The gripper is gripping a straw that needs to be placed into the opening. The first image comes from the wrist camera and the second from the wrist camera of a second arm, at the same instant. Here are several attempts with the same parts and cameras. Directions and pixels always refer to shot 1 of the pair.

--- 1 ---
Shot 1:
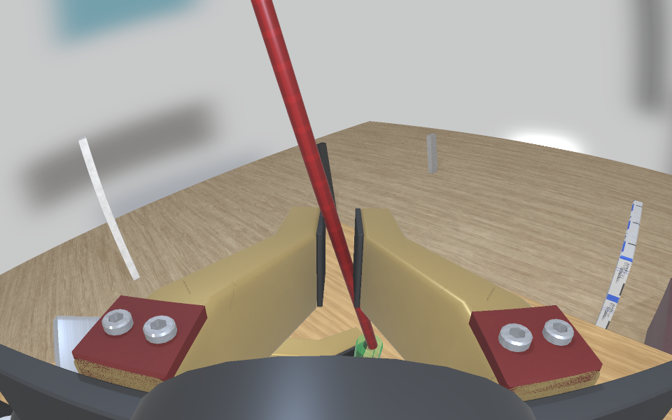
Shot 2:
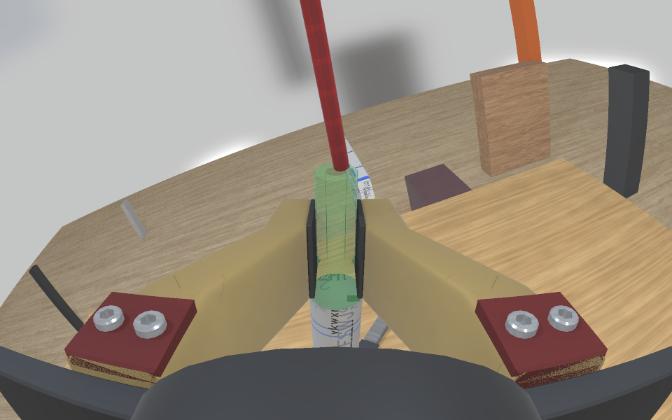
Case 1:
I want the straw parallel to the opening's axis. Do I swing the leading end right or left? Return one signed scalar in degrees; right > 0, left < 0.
-14.9
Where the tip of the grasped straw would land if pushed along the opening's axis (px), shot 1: [372, 346]
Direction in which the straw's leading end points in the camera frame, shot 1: [0.24, 0.77, 0.60]
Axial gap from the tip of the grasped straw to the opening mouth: 1.2 mm

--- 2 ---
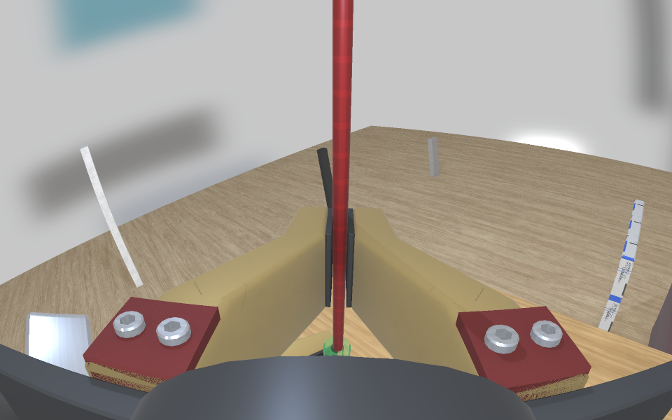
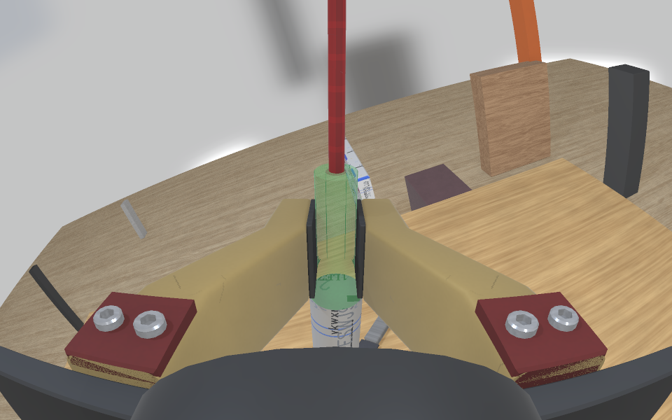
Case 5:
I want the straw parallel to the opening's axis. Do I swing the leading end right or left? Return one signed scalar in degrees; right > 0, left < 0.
-0.1
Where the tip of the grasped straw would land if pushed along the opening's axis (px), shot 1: [338, 347]
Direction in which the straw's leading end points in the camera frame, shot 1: [0.00, 0.79, 0.62]
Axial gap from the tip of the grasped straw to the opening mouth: 0.2 mm
